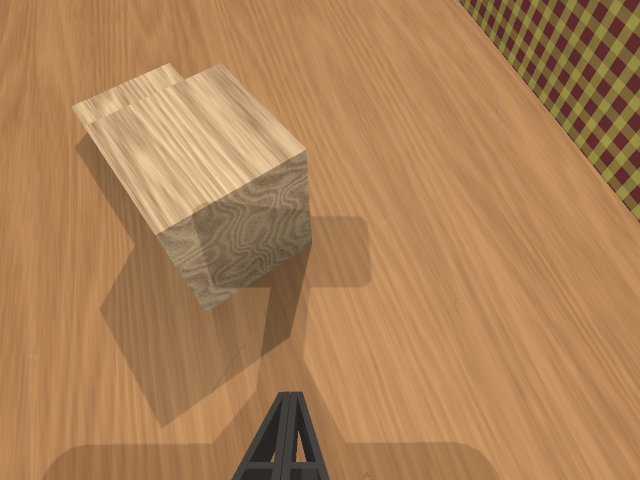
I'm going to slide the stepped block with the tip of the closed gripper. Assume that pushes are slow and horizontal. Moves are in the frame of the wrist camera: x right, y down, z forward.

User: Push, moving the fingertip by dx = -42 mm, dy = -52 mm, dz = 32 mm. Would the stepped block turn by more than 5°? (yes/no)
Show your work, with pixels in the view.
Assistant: The push goes from [291, 408] to [178, 228].
In the view, it goes mostly up.
The center of mass is at [195, 174]. Projected to the push's height, it's at [186, 152].
The push's line passes left of the center of mass.
Pushing up, left of the center of mass, turns it clockwise.
Answer: yes

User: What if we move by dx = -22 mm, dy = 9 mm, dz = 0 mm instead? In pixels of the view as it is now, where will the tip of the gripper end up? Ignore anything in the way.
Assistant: [212, 439]

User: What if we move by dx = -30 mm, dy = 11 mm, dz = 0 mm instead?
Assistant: [185, 447]

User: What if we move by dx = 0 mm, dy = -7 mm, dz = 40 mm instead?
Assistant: [298, 349]
